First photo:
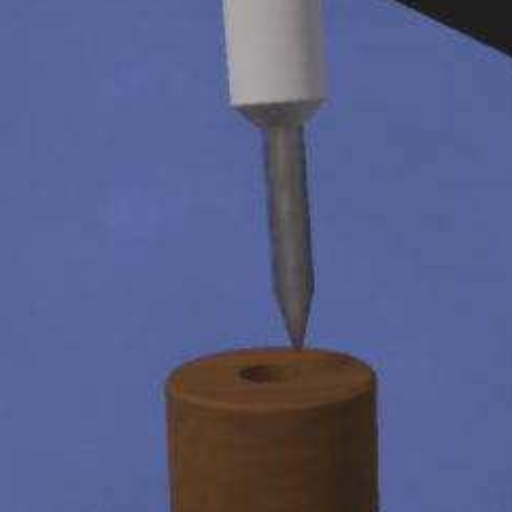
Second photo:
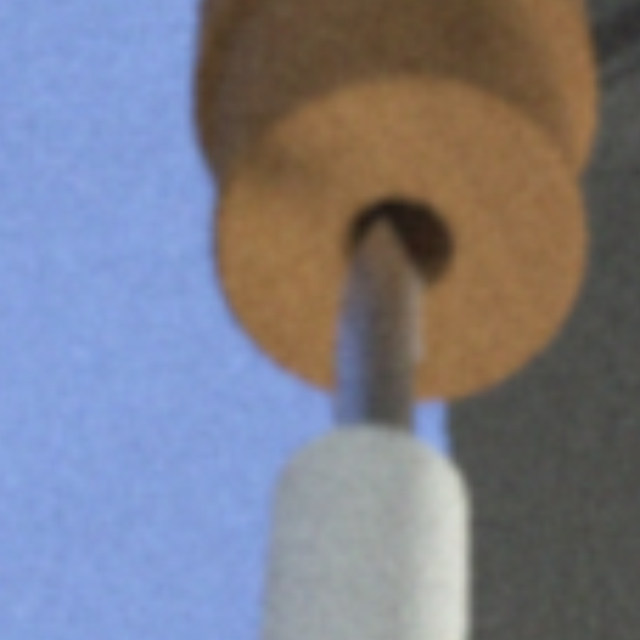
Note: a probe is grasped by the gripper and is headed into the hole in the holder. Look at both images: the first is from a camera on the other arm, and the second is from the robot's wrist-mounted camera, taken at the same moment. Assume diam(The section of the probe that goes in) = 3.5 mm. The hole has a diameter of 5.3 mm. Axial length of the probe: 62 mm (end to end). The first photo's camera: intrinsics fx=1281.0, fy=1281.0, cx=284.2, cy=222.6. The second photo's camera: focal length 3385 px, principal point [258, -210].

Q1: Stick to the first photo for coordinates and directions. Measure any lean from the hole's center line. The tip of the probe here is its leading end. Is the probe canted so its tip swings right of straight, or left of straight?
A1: Right

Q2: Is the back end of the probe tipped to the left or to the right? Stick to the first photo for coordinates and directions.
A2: left

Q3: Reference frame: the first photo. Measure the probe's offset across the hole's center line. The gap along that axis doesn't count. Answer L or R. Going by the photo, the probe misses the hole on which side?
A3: R

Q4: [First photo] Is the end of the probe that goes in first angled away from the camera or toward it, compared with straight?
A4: toward
